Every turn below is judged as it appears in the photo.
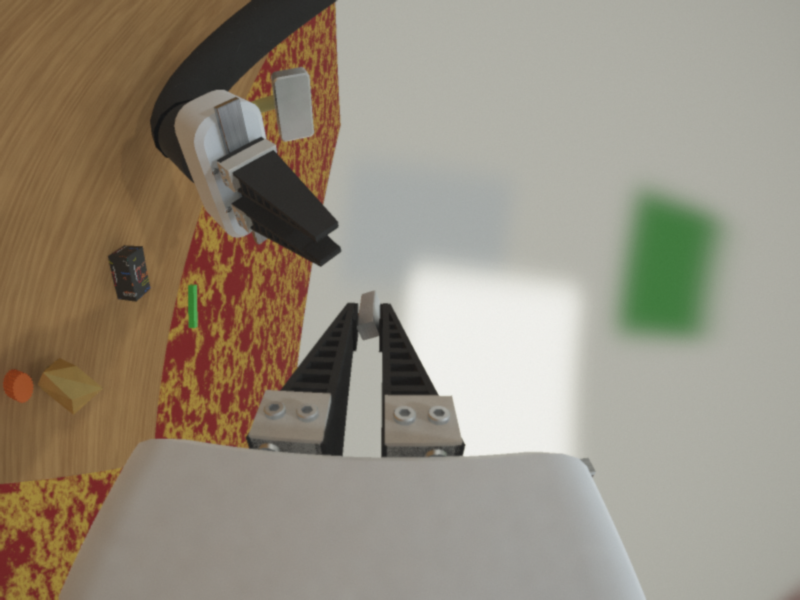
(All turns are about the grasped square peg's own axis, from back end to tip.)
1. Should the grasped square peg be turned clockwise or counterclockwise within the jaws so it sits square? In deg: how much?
Clockwise, 20 deg
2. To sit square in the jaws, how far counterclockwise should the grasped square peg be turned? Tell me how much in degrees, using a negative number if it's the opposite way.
-20
